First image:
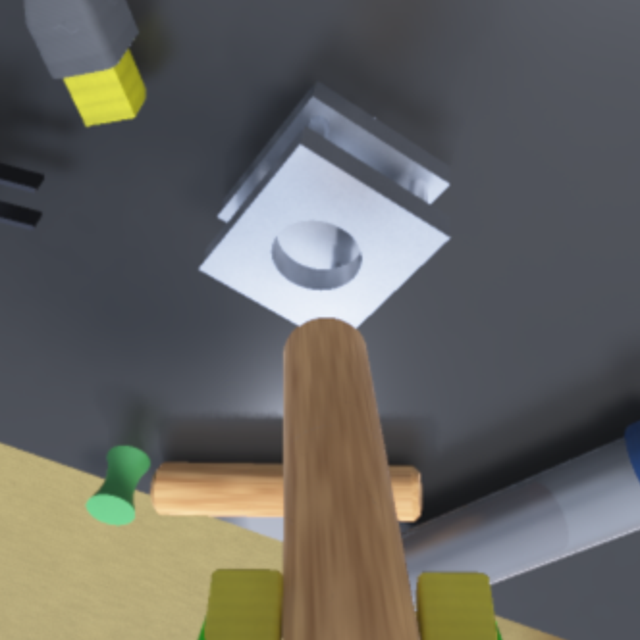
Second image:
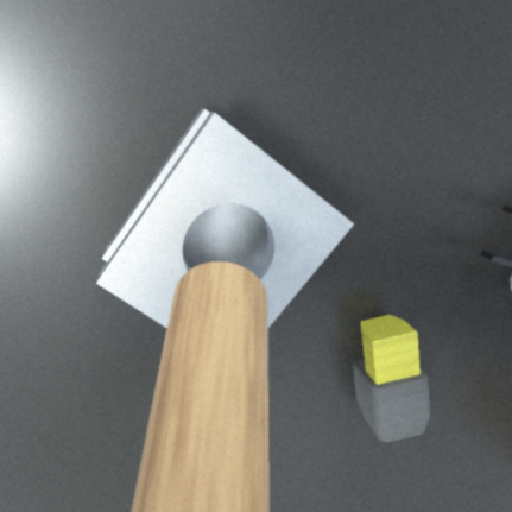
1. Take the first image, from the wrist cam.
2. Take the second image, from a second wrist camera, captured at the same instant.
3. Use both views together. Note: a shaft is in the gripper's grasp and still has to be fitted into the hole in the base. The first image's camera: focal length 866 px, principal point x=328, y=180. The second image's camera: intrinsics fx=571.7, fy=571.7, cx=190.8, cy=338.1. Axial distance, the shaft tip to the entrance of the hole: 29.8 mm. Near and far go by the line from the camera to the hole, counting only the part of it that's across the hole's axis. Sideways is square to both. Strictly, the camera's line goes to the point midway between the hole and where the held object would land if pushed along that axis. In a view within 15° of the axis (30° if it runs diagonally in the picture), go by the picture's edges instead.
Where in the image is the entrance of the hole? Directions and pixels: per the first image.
x=316, y=256

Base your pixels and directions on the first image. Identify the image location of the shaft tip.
x=324, y=349

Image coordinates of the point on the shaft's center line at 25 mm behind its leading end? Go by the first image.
x=330, y=416

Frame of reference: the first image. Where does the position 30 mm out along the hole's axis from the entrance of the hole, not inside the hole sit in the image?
x=298, y=349

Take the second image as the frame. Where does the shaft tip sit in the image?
x=220, y=294

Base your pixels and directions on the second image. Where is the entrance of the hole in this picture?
x=228, y=250

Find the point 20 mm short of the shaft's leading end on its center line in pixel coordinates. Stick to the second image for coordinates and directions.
x=213, y=370

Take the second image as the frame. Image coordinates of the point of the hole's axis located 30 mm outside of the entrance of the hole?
x=250, y=292

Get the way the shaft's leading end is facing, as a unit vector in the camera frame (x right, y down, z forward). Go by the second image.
[0.10, -0.66, 0.75]

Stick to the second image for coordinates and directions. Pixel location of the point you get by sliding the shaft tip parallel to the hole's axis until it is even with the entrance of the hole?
x=205, y=251

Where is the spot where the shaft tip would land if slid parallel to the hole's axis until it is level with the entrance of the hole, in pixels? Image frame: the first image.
x=339, y=256

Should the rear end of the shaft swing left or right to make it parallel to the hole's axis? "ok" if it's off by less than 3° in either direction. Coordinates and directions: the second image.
right

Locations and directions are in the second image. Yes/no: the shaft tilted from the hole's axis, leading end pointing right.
yes

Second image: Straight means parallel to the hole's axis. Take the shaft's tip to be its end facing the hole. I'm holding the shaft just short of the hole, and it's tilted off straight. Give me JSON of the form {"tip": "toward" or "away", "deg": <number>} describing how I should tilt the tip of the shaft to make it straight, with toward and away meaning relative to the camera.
{"tip": "away", "deg": 13}
